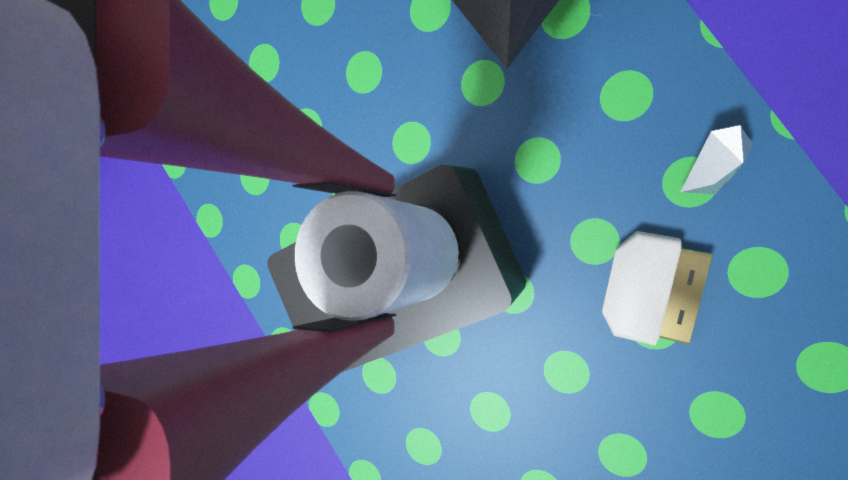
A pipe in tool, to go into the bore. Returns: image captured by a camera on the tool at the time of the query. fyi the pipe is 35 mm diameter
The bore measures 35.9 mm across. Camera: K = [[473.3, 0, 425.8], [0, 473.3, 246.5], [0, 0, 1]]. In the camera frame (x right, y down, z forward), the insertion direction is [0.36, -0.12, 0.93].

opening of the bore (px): [416, 250]
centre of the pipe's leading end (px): [411, 253]
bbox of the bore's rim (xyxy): [374, 203, 460, 296]
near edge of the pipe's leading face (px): [456, 239]
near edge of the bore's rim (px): [458, 236]
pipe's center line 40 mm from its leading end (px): [362, 255]
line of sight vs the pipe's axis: 21 degrees
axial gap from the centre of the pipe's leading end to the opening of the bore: 1.0 cm
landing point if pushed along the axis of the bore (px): [421, 250]
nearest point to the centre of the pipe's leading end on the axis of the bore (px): [406, 253]

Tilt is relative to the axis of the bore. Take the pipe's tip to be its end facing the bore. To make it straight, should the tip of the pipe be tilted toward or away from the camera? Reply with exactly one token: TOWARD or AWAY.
TOWARD

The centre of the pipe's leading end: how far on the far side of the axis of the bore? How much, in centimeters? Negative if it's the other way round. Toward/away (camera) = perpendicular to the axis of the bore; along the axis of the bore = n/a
-0.2

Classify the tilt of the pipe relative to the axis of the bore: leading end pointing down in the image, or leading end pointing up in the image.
down

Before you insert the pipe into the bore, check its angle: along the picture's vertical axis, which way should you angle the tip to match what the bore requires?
Up
